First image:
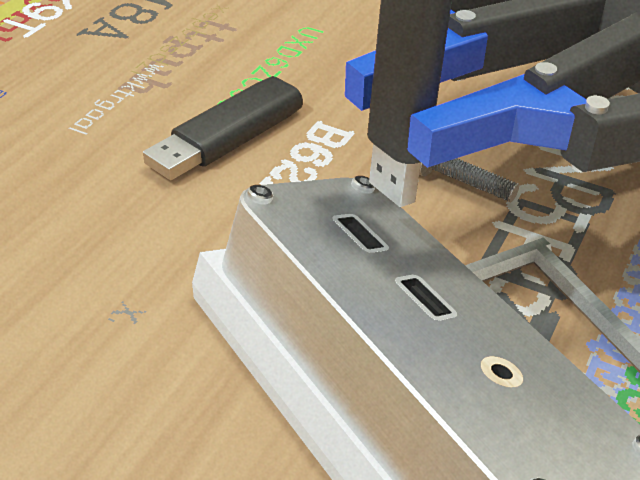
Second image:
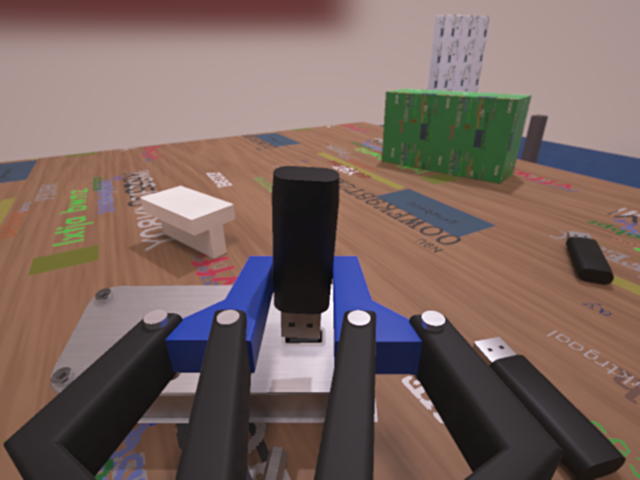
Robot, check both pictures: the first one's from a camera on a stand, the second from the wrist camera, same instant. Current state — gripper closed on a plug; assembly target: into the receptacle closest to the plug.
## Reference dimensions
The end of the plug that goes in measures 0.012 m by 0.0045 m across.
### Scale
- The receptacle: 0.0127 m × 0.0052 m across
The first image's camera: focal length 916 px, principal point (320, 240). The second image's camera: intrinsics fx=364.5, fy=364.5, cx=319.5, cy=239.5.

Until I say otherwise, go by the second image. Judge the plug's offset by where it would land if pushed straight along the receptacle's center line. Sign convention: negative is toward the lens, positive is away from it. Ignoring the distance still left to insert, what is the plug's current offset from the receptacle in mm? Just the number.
-5
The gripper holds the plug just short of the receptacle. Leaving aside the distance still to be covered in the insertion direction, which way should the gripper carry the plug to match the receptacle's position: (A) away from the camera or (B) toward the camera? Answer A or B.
A
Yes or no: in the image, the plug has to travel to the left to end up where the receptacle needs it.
No
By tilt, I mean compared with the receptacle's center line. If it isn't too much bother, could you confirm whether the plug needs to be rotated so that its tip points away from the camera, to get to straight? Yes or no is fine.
Yes
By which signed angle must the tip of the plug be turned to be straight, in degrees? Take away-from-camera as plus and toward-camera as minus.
+12°
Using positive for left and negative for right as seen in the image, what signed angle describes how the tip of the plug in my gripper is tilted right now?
5°
